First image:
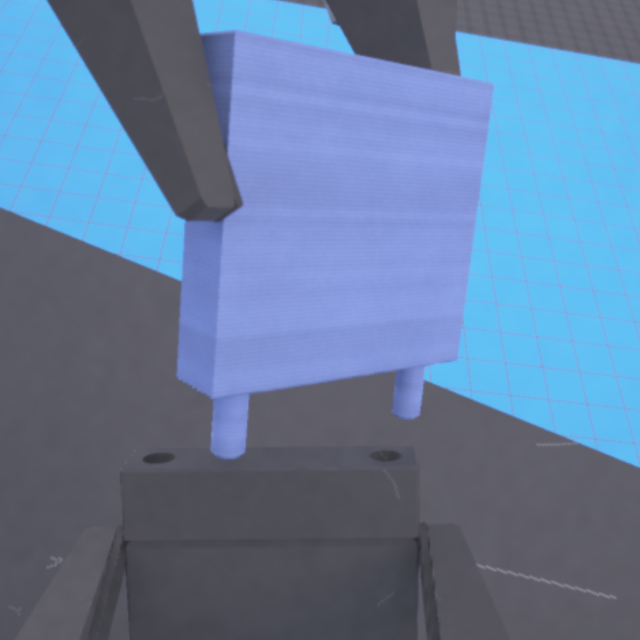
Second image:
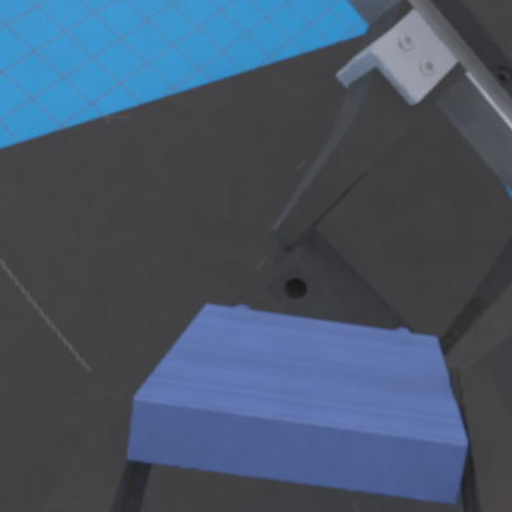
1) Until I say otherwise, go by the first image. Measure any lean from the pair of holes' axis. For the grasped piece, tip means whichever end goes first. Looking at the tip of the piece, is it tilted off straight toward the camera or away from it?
Away
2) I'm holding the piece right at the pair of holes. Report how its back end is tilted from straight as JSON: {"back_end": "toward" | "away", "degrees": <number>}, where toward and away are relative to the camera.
{"back_end": "toward", "degrees": 3}
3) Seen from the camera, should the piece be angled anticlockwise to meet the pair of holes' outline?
No
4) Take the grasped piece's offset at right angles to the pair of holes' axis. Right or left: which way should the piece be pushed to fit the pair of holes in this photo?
It should be pushed to the left.
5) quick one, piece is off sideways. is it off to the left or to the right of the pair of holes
to the right
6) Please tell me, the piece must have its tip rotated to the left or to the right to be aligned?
To the right.
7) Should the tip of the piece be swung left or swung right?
It should be swung right.
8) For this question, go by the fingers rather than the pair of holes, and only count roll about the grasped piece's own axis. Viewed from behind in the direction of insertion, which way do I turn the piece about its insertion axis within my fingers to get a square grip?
Anticlockwise
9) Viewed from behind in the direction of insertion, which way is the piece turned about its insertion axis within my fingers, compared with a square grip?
Clockwise
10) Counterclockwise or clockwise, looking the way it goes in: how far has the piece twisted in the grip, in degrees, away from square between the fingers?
clockwise, 9 degrees
